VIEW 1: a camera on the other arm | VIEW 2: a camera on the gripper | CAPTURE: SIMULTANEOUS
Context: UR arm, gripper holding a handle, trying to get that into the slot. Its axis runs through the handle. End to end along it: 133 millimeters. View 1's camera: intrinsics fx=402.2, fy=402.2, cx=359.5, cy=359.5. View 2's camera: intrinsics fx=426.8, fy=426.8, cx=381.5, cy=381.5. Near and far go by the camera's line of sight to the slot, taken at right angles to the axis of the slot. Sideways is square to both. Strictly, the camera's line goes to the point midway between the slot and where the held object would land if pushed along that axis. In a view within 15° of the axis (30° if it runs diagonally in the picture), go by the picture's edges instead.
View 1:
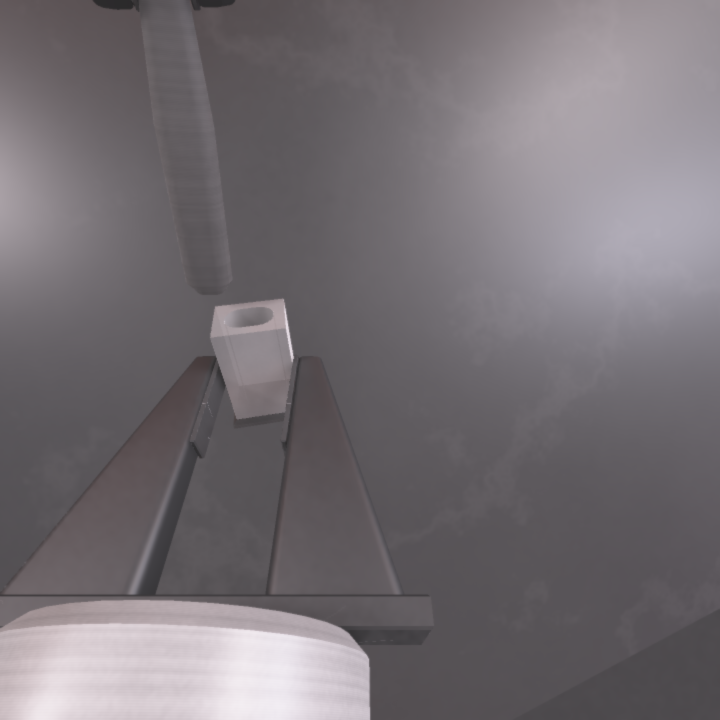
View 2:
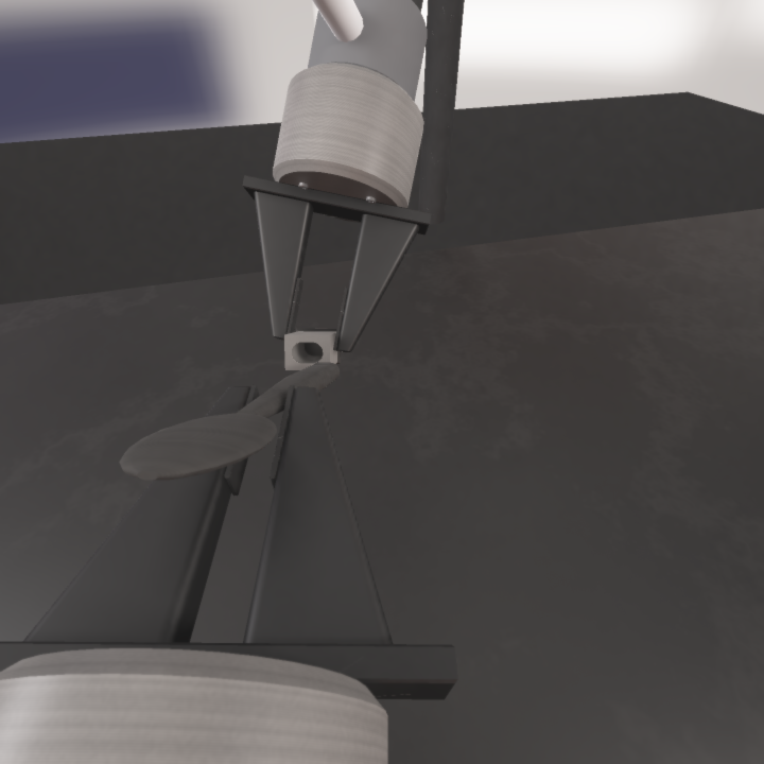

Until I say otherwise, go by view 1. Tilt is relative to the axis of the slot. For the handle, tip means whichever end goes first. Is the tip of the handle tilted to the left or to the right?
The tip is tilted to the left.

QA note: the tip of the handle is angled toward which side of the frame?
Left

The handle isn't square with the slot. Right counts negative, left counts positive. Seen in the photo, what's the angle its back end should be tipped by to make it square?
6°

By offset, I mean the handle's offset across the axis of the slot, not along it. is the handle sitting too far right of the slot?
no

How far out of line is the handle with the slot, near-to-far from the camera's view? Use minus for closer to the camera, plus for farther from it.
+9.6 mm

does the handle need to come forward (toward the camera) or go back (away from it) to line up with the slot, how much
forward, 9.6 mm

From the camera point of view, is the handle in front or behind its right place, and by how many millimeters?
Behind, 9.6 mm
